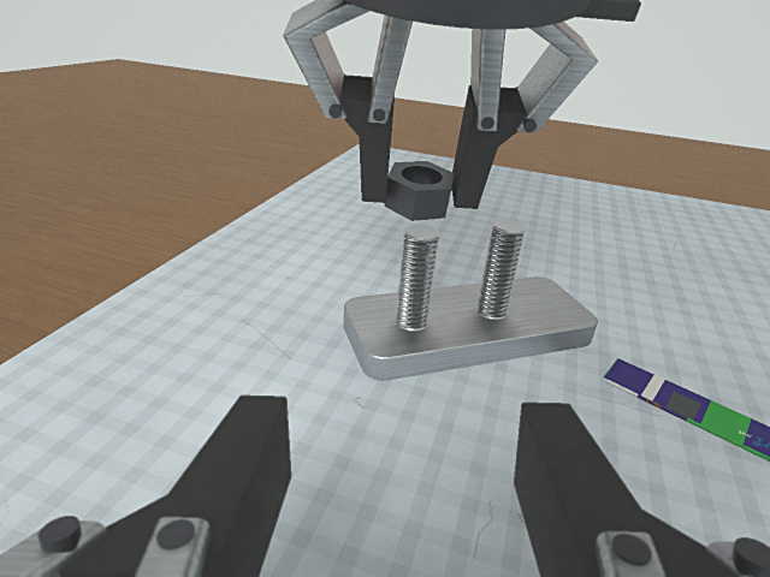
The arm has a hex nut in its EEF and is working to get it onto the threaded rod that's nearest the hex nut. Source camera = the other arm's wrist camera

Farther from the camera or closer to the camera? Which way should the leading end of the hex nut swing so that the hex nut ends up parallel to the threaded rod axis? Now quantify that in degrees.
closer, 7 degrees

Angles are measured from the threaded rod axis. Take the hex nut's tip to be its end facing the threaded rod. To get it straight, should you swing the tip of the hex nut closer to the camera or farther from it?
closer

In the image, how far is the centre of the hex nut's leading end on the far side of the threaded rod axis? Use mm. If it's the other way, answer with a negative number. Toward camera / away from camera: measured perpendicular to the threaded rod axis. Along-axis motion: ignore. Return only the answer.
0.8

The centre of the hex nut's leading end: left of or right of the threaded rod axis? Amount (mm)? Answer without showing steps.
left, 3.2 mm

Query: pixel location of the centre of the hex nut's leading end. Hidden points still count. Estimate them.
[417, 204]

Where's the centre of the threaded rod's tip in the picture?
[422, 231]

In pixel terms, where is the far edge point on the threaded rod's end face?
[422, 224]

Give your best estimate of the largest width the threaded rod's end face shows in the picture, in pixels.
33 px

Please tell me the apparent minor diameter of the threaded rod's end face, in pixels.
14 px

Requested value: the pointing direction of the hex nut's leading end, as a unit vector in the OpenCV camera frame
[-0.10, 0.79, 0.60]

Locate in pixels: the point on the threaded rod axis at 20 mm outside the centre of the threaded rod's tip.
[427, 187]

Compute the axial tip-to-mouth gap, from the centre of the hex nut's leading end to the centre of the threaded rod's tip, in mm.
11.7 mm

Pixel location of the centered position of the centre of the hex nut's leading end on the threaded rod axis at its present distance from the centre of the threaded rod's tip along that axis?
[424, 205]

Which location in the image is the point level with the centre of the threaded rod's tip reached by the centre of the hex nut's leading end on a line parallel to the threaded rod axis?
[414, 229]

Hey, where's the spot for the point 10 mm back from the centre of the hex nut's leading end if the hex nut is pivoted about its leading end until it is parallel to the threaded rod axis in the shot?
[419, 181]
